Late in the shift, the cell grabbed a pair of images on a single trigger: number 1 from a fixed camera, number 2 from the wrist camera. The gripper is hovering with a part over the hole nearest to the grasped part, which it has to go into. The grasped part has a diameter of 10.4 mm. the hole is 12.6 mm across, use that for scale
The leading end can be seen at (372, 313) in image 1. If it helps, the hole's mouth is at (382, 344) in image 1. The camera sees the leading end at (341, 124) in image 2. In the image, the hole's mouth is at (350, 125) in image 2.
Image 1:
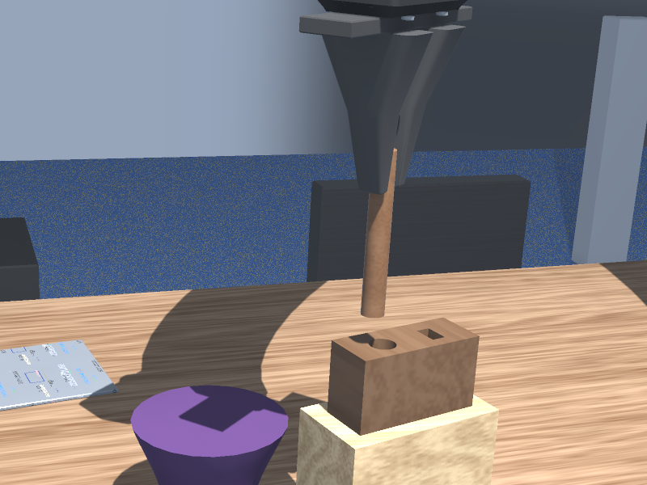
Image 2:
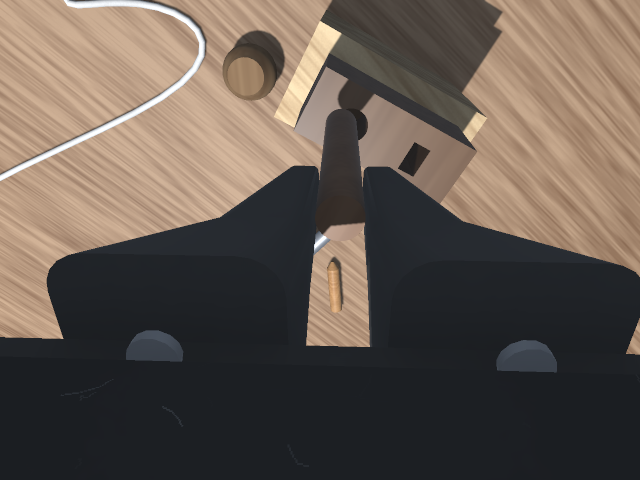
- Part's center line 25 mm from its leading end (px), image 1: (376, 259)
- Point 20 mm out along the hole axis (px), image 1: (385, 301)
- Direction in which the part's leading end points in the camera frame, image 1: [-0.06, 0.96, 0.29]
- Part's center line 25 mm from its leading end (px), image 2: (340, 147)
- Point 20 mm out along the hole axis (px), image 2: (351, 141)
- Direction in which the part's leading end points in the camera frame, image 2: [0.04, -0.47, 0.88]
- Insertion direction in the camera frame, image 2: [0.04, -0.47, 0.88]
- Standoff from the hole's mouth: 14.4 mm
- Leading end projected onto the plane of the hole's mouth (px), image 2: (341, 113)
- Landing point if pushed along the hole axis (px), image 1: (370, 344)
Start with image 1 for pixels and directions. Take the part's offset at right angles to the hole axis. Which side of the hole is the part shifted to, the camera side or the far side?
The camera side, 1.5 mm.
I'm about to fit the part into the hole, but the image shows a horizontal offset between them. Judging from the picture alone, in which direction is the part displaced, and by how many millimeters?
Left, 5.4 mm.
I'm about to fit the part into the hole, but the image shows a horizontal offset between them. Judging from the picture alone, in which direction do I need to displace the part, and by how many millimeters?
Right, 5.4 mm.
